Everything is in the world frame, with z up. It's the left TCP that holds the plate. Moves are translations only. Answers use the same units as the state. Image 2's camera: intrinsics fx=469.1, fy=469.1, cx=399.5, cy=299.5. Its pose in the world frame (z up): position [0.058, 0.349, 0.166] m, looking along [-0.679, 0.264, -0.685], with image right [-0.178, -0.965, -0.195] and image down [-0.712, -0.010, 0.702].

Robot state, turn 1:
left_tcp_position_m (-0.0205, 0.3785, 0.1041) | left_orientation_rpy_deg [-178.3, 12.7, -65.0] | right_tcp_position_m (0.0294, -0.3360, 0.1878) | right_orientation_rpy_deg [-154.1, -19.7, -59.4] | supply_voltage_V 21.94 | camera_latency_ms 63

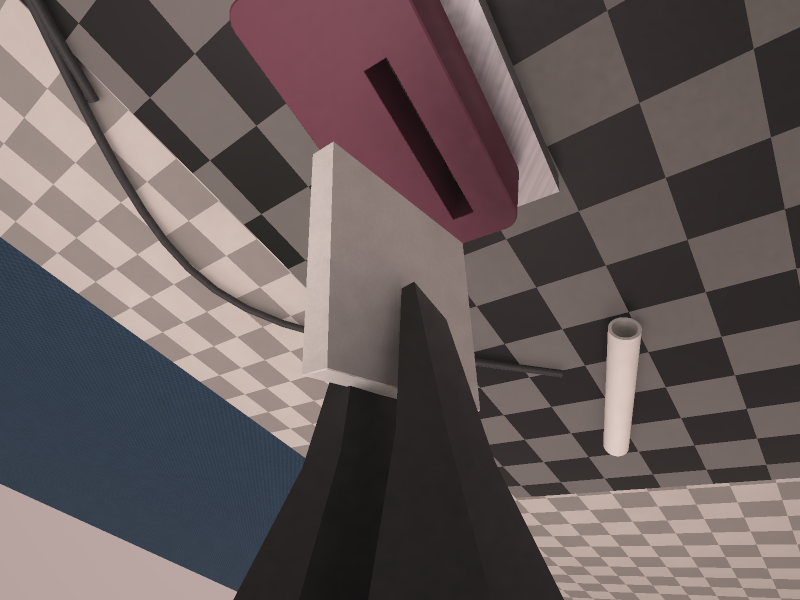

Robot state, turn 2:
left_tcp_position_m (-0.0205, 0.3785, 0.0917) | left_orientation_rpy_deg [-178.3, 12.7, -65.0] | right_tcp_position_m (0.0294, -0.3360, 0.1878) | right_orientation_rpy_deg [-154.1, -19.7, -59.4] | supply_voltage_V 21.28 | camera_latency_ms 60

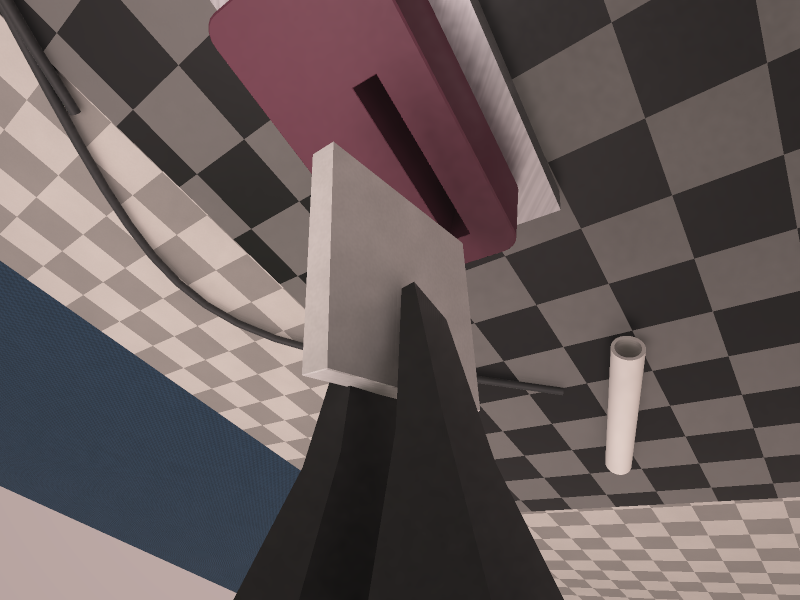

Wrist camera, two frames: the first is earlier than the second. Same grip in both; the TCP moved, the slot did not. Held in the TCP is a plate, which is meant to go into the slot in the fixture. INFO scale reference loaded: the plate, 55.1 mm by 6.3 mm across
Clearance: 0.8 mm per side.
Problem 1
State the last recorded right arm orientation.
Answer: [-154.1, -19.7, -59.4]

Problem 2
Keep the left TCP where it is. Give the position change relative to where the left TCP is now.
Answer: (0.0000, 0.0000, 0.0000)

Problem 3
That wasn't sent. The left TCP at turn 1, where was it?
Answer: (-0.0205, 0.3785, 0.1041)
